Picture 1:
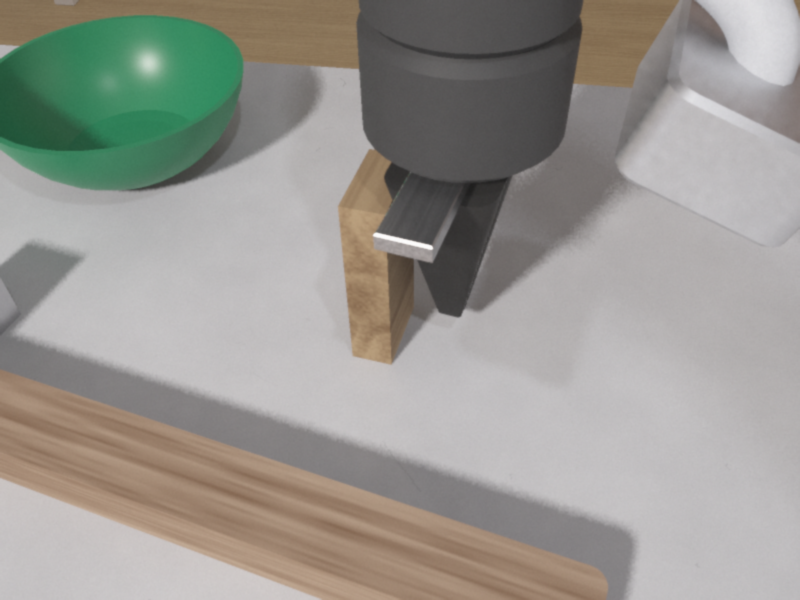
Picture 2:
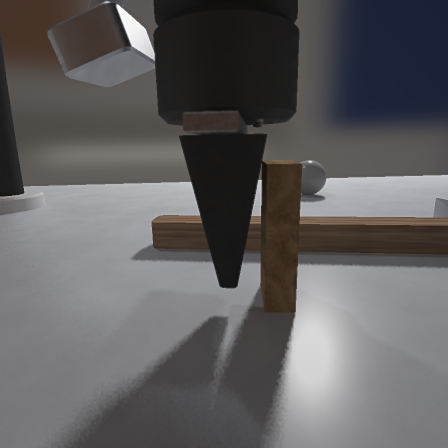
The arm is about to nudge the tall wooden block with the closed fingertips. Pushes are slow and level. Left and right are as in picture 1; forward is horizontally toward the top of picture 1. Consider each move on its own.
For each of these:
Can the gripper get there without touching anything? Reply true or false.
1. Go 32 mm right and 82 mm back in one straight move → true
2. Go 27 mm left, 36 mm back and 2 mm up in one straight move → false
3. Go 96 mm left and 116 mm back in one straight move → false
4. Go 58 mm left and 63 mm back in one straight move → false
